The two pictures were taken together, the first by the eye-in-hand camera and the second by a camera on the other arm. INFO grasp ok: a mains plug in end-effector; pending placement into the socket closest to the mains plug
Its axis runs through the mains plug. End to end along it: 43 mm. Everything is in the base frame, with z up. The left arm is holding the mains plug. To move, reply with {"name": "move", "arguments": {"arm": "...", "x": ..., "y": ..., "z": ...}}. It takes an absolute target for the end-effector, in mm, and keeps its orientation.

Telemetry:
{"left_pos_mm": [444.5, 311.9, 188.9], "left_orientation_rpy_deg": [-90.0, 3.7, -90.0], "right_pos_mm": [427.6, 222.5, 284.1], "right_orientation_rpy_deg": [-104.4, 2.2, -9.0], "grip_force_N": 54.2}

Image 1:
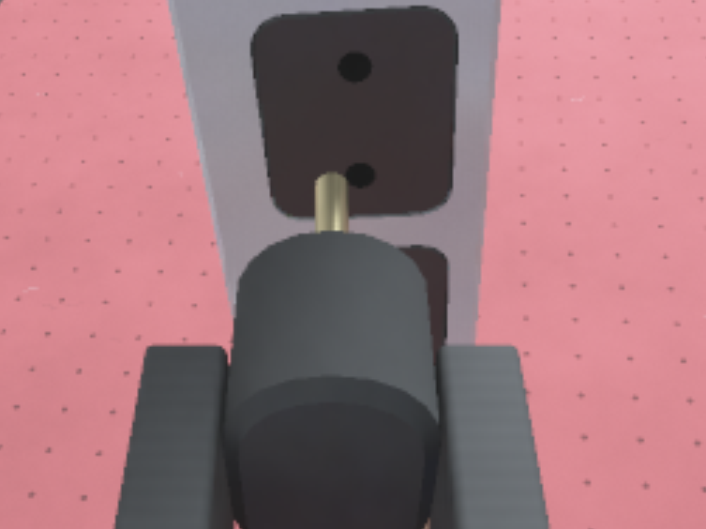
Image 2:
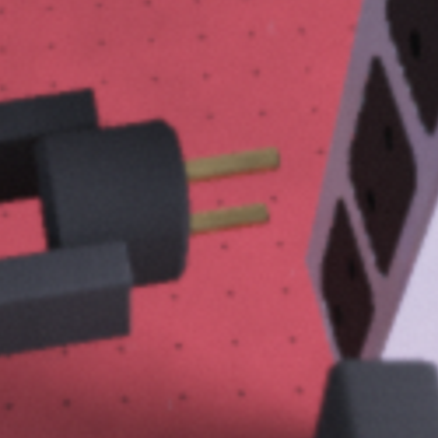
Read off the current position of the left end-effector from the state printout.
[444.5, 311.9, 188.9]
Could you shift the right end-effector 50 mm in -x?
{"name": "move", "arguments": {"arm": "right", "x": 377.6, "y": 222.5, "z": 284.1}}
